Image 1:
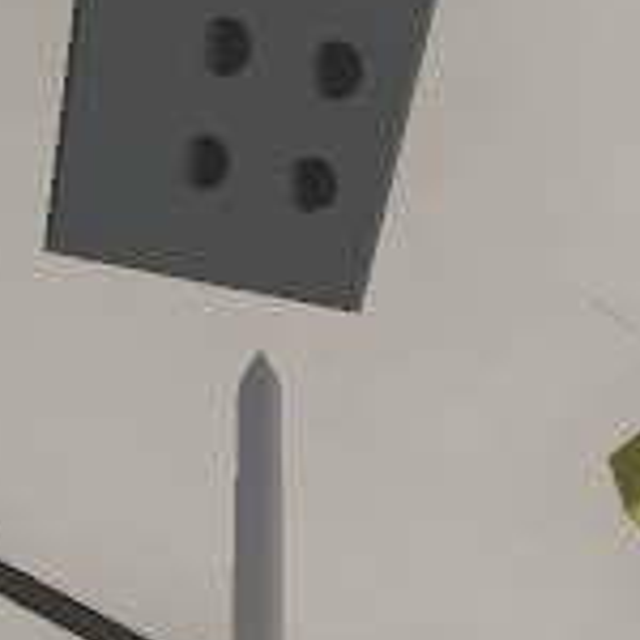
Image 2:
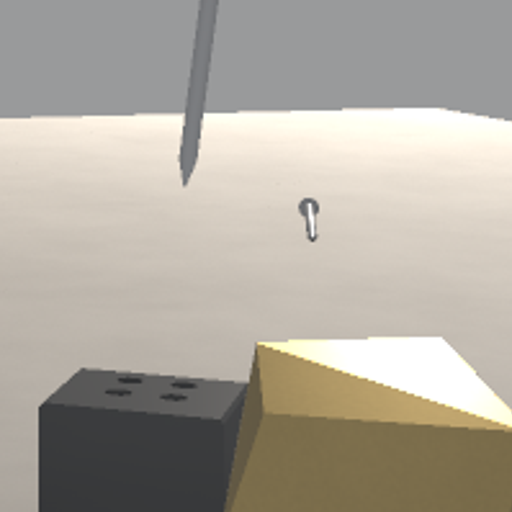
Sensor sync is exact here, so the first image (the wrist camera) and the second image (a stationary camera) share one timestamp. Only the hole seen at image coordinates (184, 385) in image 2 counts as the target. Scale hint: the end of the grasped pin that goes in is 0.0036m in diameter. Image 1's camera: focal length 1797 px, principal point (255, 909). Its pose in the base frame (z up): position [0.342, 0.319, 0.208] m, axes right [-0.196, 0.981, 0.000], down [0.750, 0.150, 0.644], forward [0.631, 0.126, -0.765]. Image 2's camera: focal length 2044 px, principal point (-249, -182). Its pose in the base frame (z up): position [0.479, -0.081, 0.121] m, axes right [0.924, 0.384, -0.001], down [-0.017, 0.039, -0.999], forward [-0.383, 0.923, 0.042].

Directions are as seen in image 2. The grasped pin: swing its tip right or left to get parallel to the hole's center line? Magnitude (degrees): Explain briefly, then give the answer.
Tip at (184, 186)
30 mm back along its center line: (204, 37)
If it were straight, that would be at (182, 35)
The difference has a component of 21.4 px right
At about 5.12 px/mm, that's 21.4 / 5.12 = 4.2 mm
Its rear end leans asin(4.2 / 30) = 8° that way, so its tip points left
Final answer: 8° right
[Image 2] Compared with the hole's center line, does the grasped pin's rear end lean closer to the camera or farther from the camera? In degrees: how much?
0°
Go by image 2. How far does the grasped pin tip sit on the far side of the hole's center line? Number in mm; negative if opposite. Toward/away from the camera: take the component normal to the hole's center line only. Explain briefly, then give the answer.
Image 2: tip at (184, 186), hole at (184, 385)
Image 1: tip at (260, 353), hole at (311, 185)
Let g be the gap along the axis, d the offset away from image 2's camera, and s the offset to the right in image 2
s ≈ 0.4 mm
In image 2 it looks 38.3 mm out along the axis: 0.98 g + 0.22 d = 38.3
In image 1 it looks -5.2 mm across the axis (right is positive): 0.99 d - 0.1 s = -5.2
Solving: g = 40.3 mm, d = -5.2 mm
Final answer: -5.2
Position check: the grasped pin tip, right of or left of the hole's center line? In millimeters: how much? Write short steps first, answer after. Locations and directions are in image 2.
Tip at (184, 186), hole at (184, 385)
Gap along the axis ≈ 40.4 mm
Pushed straight in, it lands at (186, 391)
Its miss has a component of 2.2 px right
Scale that way ≈ 5.12 px/mm
Offset = 2.2 / 5.12 = 0.4 mm
Final answer: 0.4 mm right
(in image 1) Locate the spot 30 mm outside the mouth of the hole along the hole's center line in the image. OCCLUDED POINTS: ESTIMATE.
(319, 300)
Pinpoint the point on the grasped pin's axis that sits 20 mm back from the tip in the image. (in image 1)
(259, 496)
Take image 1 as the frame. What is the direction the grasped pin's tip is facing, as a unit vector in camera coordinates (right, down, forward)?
[0.01, -0.74, 0.67]
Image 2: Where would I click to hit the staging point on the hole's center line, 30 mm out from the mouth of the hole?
(182, 235)
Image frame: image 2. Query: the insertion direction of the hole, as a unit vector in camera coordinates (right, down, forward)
[0.00, 1.00, -0.04]
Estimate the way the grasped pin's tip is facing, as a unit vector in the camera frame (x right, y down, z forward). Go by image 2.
[-0.13, 0.99, -0.01]
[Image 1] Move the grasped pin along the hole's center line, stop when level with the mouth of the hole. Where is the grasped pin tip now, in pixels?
(259, 189)
